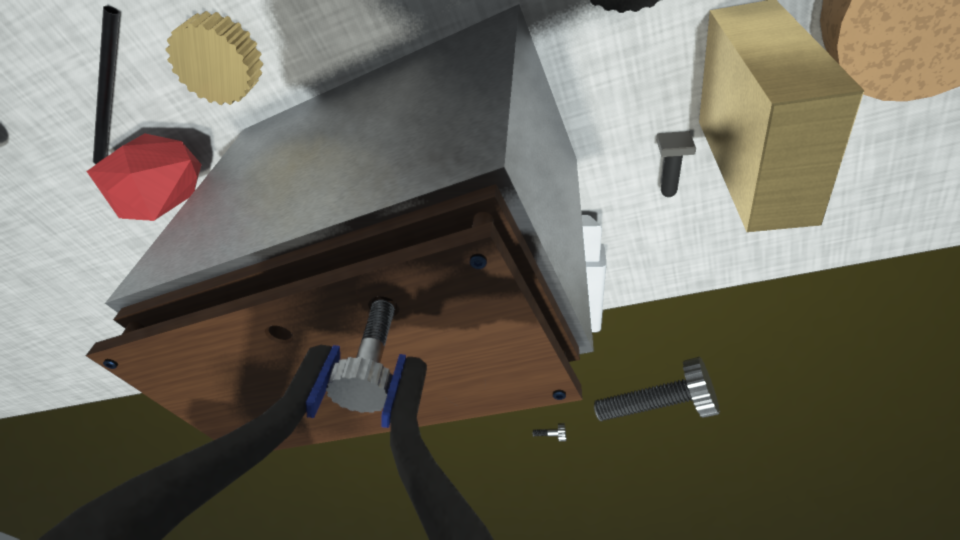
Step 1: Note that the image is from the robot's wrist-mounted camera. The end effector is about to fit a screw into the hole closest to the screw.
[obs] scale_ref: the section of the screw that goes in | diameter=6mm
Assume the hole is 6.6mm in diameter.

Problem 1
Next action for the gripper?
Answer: It's lined up and straight, so guide it straight in.

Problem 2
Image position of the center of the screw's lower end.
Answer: (383, 307)

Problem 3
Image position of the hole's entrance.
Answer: (383, 307)

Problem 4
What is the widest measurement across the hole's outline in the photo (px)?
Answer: 26

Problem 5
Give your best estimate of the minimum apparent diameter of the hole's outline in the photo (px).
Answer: 16

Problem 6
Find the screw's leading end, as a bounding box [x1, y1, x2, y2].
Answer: [372, 299, 394, 314]

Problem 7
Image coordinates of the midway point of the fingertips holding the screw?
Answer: (369, 356)

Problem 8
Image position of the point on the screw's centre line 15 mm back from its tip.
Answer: (370, 353)

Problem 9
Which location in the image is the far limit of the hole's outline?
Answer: (381, 314)

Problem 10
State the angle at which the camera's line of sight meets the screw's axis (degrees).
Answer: 50

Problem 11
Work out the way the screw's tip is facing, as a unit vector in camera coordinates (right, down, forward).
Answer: [0.08, -0.70, 0.71]

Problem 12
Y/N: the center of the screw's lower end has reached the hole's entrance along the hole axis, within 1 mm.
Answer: yes

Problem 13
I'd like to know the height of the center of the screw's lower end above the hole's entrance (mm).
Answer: 0

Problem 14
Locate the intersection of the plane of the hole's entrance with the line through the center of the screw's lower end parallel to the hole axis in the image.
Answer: (383, 306)

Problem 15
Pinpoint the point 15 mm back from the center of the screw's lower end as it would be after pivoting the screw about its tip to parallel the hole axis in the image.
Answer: (370, 353)
